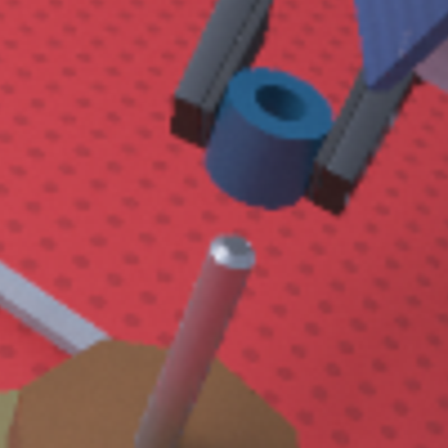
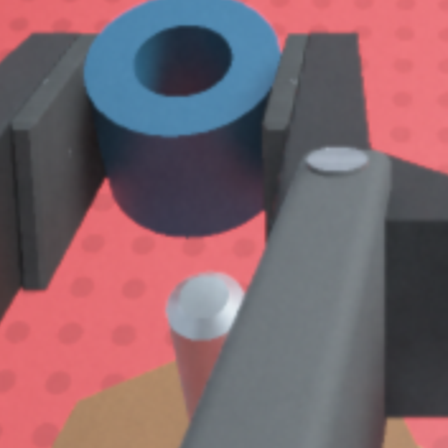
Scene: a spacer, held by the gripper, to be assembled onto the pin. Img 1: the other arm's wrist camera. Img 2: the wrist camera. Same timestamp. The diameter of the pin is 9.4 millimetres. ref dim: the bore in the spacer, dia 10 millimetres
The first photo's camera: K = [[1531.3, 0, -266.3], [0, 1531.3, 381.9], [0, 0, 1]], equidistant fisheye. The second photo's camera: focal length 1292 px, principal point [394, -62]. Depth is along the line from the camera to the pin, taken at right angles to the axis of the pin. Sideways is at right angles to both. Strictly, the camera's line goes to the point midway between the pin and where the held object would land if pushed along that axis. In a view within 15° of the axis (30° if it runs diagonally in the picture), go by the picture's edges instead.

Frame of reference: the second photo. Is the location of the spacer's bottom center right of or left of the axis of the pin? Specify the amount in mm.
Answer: Right, 1.9 mm
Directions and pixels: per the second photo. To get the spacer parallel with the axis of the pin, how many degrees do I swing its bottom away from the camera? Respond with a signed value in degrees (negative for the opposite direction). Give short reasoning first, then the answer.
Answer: Bottom at [199, 165]
10 mm back along its center line: [190, 104]
If it were straight, that would be at [190, 104]
The difference has a component of 0.0 px towards the camera
At about 7.1 px/mm, that's 0.0 / 7.1 = 0.0 mm
Its upper end leans asin(0.0 / 10) = 0° that way
Answer: 0
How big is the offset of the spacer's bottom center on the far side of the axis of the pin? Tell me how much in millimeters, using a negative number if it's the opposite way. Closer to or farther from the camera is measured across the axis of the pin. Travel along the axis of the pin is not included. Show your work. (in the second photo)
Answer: The second photo: bottom at [199, 165], pin at [204, 296]
The first photo: bottom at [254, 173], pin at [235, 245]
Let g be the gap along the axis, d the offset away from the second photo's camera, and s the offset to the right in the second photo
s ≈ 1.9 mm
In the second photo it looks 13.9 mm out along the axis: 0.56 g + 0.83 d - 0.01 s = 13.9
In the first photo it looks 13.5 mm out along the axis: 0.77 g - 0.64 d - 0.08 s = 13.5
Solving: g = 20.3 mm, d = 3.1 mm
Answer: +3.1
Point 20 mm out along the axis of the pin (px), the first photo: [265, 168]
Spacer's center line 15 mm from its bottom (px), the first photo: [278, 110]
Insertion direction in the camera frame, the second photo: [0.00, 0.75, 0.66]
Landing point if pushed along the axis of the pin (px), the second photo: [216, 271]
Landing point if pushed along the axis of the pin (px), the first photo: [224, 252]
